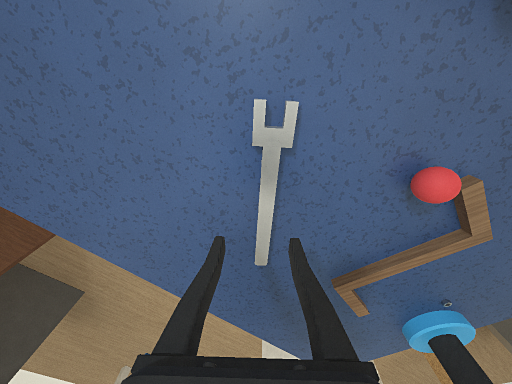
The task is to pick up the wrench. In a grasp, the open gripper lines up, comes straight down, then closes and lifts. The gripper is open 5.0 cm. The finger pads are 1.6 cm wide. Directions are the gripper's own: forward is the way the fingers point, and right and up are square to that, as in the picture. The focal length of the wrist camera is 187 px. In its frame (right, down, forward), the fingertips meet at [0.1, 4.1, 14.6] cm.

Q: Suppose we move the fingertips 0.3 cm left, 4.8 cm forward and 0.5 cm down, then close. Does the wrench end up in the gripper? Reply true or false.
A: true

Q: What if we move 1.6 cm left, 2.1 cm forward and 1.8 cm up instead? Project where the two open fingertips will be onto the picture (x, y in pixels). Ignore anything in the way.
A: [208, 208] and [268, 209]

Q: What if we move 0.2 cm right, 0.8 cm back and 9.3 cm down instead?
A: [232, 318] and [283, 319]

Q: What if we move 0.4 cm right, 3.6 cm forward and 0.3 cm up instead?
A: [235, 214] and [288, 215]

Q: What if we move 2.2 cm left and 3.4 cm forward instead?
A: [208, 216] and [261, 218]

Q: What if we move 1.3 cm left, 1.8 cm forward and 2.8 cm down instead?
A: [216, 251] and [269, 252]

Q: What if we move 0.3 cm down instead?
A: [225, 246] and [288, 248]

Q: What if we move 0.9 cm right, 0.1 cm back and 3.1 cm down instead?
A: [238, 271] and [296, 273]
